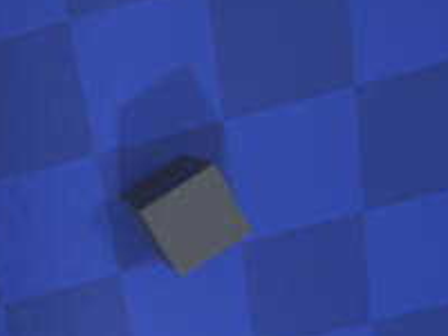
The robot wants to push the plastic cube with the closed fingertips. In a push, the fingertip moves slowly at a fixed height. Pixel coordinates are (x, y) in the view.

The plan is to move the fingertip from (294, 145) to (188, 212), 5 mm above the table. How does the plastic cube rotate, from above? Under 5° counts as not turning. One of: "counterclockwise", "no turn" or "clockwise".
clockwise
